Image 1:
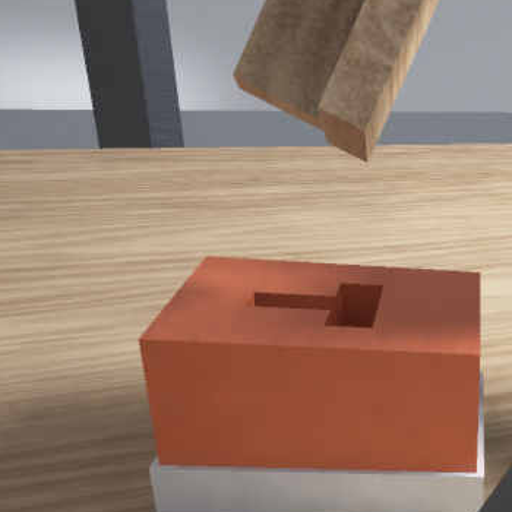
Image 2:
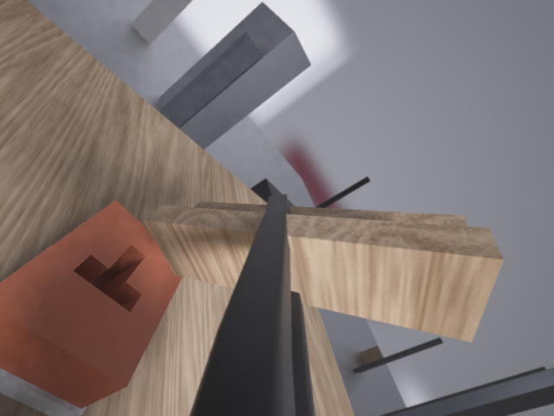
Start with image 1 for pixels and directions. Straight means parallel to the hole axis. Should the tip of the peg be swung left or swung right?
It should be swung right.
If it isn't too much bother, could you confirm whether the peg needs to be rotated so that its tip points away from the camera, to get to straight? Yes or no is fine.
Yes
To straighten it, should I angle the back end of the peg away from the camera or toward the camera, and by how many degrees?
Toward the camera, 23 degrees
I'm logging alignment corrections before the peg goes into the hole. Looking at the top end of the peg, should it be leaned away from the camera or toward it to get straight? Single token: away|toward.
toward
